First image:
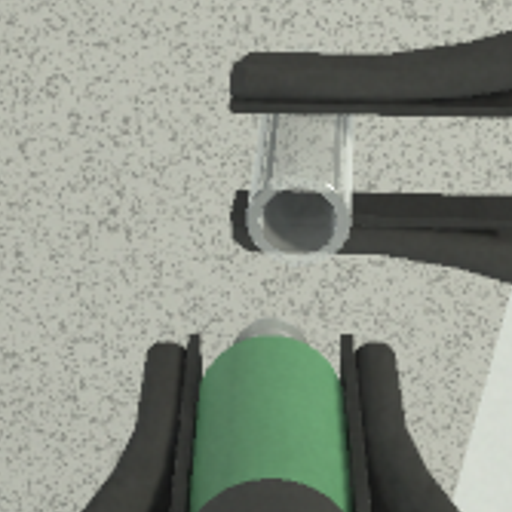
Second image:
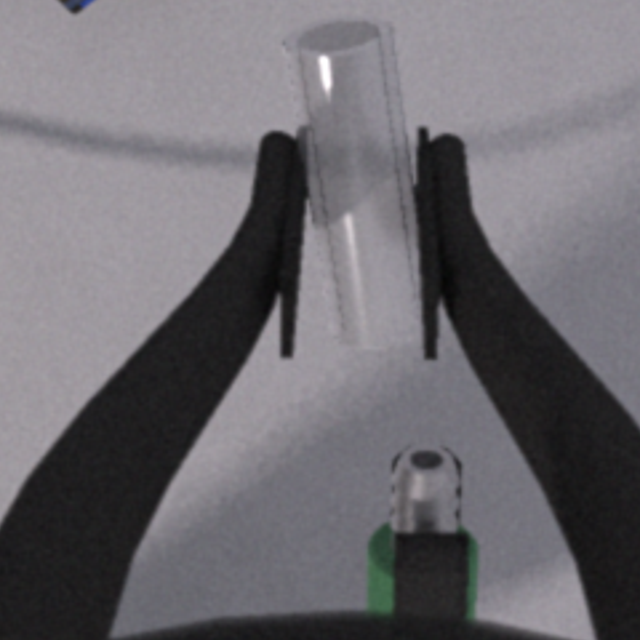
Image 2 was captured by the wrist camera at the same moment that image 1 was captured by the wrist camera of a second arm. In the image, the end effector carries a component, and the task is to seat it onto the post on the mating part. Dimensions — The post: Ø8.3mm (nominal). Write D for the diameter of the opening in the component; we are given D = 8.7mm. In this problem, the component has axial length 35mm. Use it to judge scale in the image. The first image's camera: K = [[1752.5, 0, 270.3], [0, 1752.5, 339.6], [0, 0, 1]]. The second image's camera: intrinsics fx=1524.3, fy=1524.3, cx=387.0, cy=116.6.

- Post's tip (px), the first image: (270, 345)
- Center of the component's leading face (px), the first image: (298, 221)
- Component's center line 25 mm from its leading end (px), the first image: (306, 123)
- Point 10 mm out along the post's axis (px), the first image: (270, 307)
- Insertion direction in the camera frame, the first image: [0.00, 0.41, -0.91]
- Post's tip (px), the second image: (426, 459)
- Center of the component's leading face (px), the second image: (380, 322)
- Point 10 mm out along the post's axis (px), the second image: (429, 387)
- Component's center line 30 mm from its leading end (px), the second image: (345, 83)
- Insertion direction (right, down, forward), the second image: [-0.02, 0.94, 0.35]
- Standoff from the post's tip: 20 mm
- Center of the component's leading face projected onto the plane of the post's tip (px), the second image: (377, 473)
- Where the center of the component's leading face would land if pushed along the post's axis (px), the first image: (301, 292)
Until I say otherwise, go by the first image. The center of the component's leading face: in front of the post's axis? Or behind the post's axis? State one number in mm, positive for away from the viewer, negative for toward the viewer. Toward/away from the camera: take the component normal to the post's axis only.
-6
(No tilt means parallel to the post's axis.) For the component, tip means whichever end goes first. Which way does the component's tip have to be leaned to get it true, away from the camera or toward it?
Toward
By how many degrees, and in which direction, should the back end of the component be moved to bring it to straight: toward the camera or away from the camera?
9°, away from the camera
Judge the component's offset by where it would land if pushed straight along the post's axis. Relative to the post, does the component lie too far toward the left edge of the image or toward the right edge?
It lies too far toward the right edge.
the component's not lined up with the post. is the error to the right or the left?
to the right
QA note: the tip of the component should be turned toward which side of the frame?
Right
